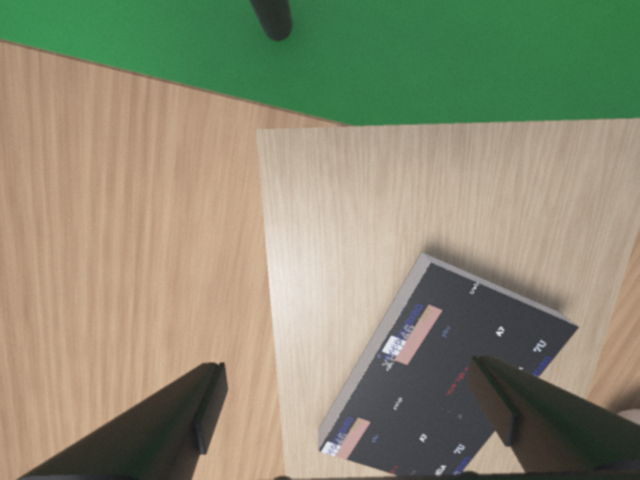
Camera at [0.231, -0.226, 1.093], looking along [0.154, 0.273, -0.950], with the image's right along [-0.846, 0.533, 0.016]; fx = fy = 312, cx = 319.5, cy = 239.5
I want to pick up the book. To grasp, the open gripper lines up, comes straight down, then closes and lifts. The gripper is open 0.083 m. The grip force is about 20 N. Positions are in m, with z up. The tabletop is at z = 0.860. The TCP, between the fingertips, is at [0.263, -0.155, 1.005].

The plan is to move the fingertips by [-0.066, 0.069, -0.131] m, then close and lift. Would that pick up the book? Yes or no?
No

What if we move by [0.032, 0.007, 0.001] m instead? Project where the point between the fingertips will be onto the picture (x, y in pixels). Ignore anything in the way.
[281, 425]

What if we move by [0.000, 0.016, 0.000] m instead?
[371, 403]
